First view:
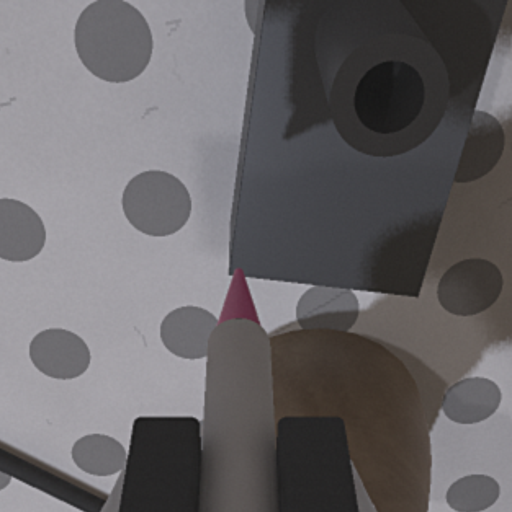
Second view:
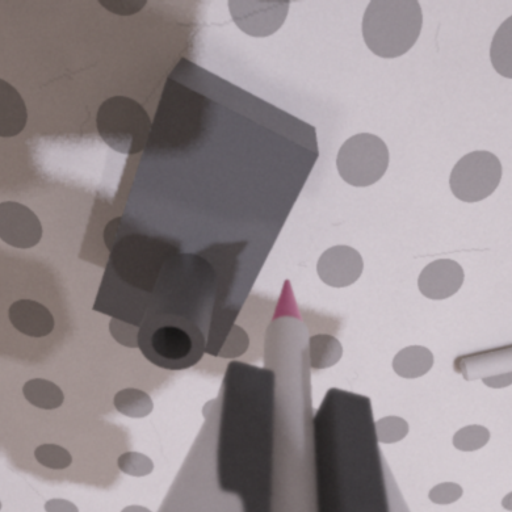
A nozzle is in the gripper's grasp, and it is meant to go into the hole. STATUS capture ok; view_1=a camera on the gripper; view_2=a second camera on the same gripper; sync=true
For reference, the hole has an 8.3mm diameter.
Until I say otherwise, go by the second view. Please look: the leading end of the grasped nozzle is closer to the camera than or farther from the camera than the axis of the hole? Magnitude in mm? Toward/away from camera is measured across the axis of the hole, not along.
19.3 mm closer

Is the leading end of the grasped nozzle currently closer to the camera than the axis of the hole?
Yes

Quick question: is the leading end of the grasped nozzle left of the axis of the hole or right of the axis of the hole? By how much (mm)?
20.6 mm right

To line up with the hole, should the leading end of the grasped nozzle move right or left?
Left
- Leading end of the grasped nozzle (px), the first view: (238,272)
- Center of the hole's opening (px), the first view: (389,98)
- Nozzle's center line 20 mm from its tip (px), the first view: (238,353)
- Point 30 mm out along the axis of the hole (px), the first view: (435,198)
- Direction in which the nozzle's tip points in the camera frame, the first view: [0.00, -0.63, 0.78]
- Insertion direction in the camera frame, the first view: [0.00, -0.63, 0.78]
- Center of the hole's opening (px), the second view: (171,343)
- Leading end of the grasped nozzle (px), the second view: (287,282)
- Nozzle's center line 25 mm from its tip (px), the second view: (286,359)
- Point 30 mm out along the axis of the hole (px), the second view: (144,443)
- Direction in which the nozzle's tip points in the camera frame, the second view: [0.00, -0.63, 0.78]
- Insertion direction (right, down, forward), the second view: [0.00, -0.63, 0.78]
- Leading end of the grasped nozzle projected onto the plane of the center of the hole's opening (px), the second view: (287,277)
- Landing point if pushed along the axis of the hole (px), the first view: (238,265)
